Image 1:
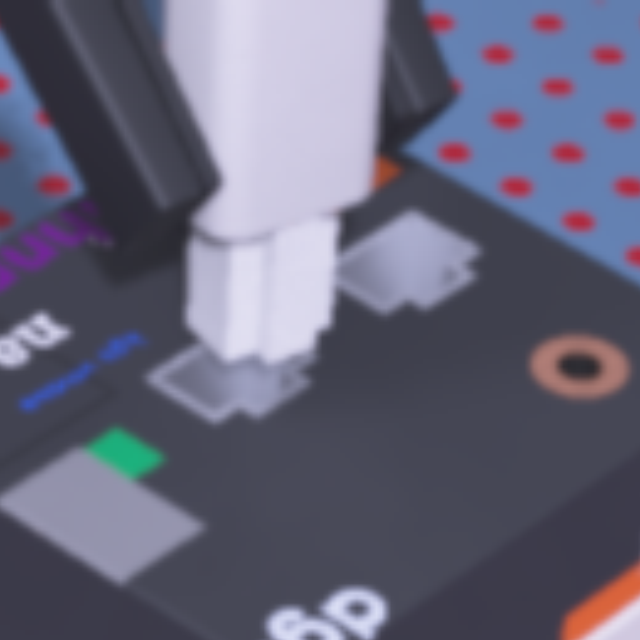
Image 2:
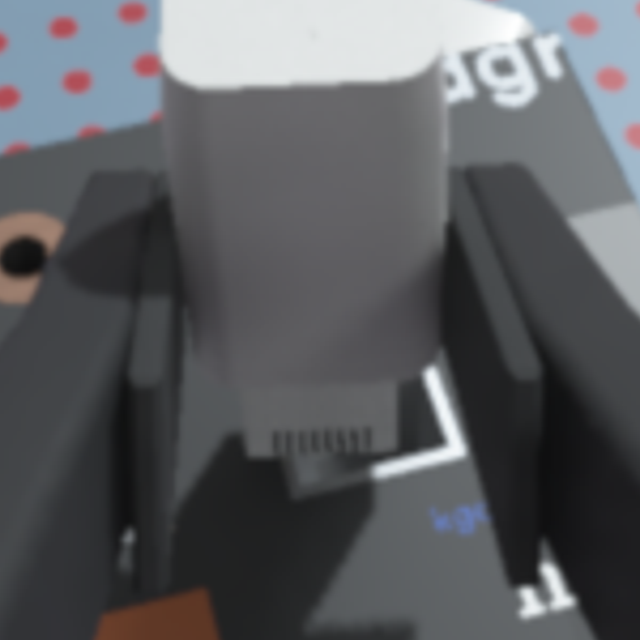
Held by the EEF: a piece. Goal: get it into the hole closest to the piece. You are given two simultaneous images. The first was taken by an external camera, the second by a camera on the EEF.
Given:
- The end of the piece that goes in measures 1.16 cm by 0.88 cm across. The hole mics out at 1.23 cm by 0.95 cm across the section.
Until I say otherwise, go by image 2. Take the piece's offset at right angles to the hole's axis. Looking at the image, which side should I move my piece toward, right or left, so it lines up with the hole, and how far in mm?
Right, 3.4 mm
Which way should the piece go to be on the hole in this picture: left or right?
right
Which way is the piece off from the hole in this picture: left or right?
left
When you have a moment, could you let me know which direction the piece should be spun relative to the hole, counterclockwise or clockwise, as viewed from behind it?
Counterclockwise
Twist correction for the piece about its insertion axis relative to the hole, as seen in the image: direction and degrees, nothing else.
counterclockwise 14°
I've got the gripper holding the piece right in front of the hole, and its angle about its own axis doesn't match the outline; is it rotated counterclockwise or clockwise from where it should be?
It's rotated 14° clockwise from where it should be.
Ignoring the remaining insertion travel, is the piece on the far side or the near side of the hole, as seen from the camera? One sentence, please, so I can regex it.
It is on the near side.
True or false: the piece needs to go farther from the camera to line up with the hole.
True
